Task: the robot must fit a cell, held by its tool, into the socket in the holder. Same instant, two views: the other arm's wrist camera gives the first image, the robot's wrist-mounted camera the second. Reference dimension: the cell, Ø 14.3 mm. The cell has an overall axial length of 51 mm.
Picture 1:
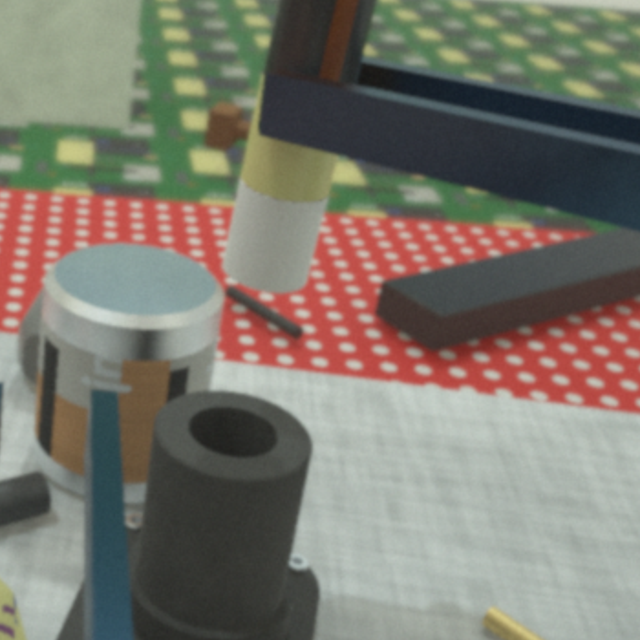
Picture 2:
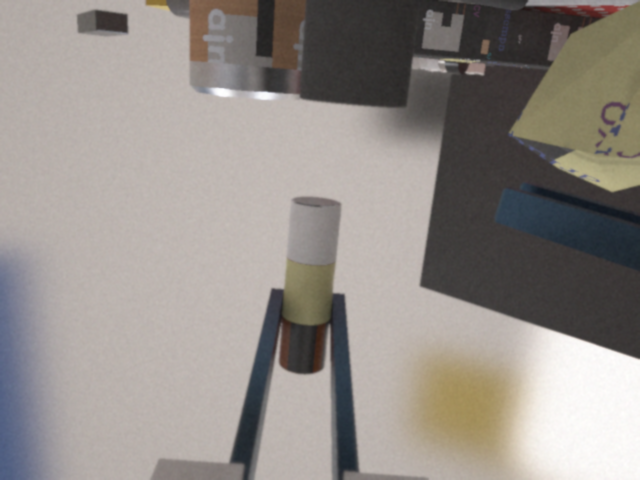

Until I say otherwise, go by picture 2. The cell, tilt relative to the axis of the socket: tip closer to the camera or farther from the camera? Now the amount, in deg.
3 deg farther
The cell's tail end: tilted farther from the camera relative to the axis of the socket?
No
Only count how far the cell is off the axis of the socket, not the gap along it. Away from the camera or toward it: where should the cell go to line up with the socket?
Toward it
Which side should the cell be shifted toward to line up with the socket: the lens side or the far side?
the lens side
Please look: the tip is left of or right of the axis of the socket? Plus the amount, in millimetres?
7 mm left
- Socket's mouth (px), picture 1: [233, 431]
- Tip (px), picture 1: [263, 274]
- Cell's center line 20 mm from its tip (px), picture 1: [289, 164]
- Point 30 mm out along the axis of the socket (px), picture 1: [258, 275]
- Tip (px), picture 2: [316, 200]
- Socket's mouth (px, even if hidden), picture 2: [352, 103]
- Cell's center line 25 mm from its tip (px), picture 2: [308, 285]
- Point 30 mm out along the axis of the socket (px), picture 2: [341, 216]
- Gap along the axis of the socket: 27 mm
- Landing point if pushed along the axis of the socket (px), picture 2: [324, 100]
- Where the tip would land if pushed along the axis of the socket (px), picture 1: [241, 409]
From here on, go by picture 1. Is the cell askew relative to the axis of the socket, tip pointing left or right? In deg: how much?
3 deg left
